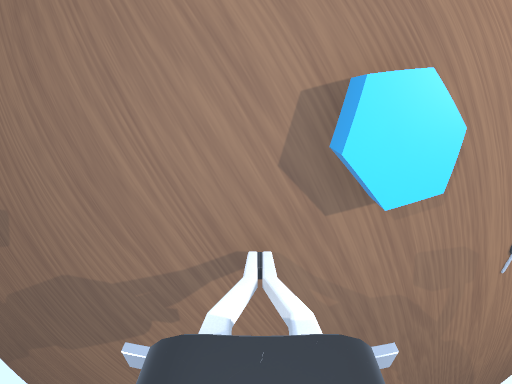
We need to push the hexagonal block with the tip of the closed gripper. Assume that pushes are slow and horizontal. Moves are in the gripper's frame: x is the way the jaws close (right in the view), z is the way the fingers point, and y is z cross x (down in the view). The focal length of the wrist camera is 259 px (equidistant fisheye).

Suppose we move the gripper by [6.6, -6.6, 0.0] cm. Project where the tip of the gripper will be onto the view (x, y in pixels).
[375, 155]

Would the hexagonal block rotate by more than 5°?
No

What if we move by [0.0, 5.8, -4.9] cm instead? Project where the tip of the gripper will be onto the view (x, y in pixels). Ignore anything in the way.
[259, 374]

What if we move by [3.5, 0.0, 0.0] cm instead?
[314, 256]
